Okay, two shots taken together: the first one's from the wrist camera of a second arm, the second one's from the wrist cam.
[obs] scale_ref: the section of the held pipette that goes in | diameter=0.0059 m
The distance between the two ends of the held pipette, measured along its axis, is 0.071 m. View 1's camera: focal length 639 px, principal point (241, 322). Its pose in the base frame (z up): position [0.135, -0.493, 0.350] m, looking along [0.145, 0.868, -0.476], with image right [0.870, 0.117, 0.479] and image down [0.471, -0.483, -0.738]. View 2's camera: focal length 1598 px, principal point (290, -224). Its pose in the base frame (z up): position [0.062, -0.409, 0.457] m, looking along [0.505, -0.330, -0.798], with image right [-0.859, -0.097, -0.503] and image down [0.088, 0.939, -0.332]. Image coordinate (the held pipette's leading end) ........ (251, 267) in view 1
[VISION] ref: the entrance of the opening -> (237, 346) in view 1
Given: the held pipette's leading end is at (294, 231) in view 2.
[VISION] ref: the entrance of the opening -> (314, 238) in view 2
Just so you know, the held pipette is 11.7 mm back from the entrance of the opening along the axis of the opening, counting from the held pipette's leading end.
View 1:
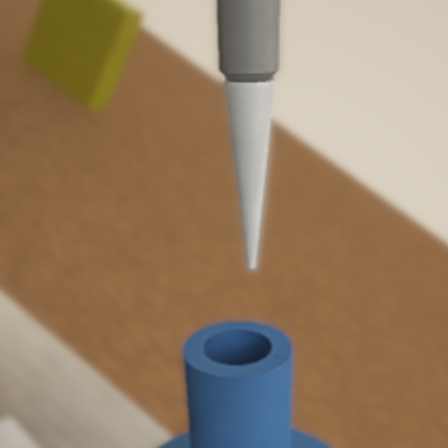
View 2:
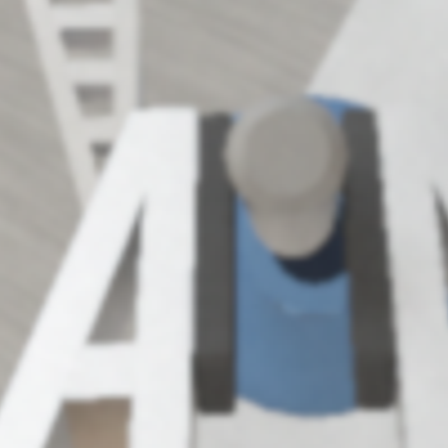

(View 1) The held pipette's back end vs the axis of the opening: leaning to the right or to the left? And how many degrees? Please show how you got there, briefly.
Tip at (251, 267)
20 mm back along its center line: (249, 104)
If it were straight, that would be at (249, 104)
The difference has a component of 0.6 px to the right
At about 8.91 px/mm, that's 0.6 / 8.91 = 0.1 mm
Its back end leans asin(0.1 / 20) = 0° that way
So: 0°

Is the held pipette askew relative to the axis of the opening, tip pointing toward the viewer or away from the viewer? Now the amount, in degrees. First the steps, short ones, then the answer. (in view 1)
Tip at (251, 267)
20 mm back along its center line: (249, 104)
If it were straight, that would be at (249, 104)
The difference has a component of 0.0 px toward the viewer
At about 1.64 px/mm, that's 0.0 / 1.64 = 0.0 mm
Its back end leans asin(0.0 / 20) = 0° that way
So: 0°

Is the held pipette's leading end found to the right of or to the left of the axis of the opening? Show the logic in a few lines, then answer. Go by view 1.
Tip at (251, 267), opening at (237, 346)
Gap along the axis ≈ 11.7 mm
Pushed straight in, it lands at (253, 346)
Its miss has a component of 15.7 px to the right
Scale that way ≈ 7.34 px/mm
Offset = 15.7 / 7.34 = 2.1 mm
So: Right
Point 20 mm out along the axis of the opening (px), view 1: (233, 205)
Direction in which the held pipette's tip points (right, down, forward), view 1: [0.02, 0.87, 0.48]
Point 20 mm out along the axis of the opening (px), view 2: (316, 225)
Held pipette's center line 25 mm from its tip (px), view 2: (292, 212)
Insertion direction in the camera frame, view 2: [0.00, 0.33, 0.94]
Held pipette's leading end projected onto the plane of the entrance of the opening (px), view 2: (294, 238)
